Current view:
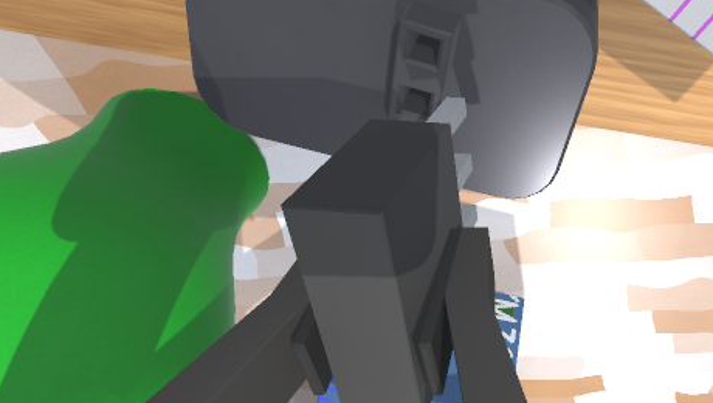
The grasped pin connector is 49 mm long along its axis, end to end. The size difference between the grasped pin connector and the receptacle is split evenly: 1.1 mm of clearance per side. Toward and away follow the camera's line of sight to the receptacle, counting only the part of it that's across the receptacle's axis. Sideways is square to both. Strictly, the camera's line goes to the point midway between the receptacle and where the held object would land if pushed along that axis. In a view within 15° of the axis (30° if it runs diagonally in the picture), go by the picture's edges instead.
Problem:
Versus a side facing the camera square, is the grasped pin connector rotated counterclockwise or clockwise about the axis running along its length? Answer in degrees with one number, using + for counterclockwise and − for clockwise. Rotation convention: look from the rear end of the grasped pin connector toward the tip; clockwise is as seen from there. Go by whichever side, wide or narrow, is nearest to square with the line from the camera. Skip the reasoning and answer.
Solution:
+34

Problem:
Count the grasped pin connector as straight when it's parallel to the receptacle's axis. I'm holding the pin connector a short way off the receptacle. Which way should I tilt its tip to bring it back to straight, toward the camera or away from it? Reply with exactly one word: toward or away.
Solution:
toward

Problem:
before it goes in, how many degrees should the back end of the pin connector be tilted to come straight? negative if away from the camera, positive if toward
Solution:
-5°

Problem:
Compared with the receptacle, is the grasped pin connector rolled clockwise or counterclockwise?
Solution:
counterclockwise

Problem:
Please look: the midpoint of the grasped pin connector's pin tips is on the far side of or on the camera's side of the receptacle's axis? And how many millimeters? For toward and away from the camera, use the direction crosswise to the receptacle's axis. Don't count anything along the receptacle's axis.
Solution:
far side, 3.9 mm

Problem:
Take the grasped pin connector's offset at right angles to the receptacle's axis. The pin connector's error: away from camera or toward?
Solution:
Away from the camera.

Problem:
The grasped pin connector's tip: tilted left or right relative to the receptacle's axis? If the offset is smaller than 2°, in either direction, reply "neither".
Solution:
right

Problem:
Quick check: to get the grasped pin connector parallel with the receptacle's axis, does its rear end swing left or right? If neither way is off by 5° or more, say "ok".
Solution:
right

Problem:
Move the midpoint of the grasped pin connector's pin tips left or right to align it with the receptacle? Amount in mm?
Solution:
left, 13.0 mm

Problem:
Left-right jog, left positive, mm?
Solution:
13.0 mm
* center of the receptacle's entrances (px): (414, 102)
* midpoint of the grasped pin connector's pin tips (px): (463, 161)
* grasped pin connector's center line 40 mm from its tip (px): (385, 283)
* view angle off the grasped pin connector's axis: 33°
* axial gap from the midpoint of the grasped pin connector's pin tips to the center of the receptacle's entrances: 7.7 mm
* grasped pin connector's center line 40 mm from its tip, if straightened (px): (419, 311)
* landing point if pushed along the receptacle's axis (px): (469, 140)
